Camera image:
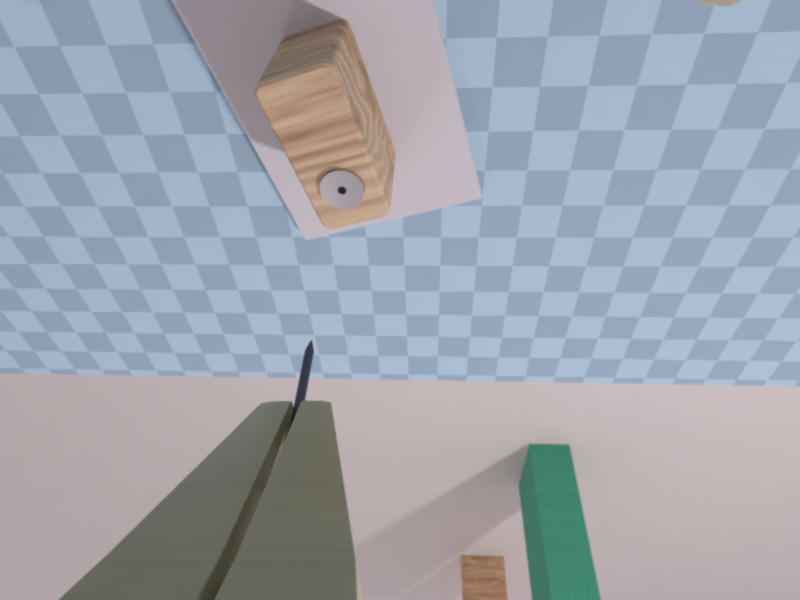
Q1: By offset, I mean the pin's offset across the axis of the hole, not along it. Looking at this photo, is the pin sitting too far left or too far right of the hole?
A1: It's sitting too far right.
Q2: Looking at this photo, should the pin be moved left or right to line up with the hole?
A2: It should be moved left.
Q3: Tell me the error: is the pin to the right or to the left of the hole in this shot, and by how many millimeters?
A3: To the right, 0.6 millimeters
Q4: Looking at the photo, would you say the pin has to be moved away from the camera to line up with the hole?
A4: Yes
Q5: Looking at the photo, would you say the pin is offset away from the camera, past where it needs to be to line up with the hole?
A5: No
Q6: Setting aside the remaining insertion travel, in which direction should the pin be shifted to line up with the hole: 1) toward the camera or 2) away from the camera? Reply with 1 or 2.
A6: 2
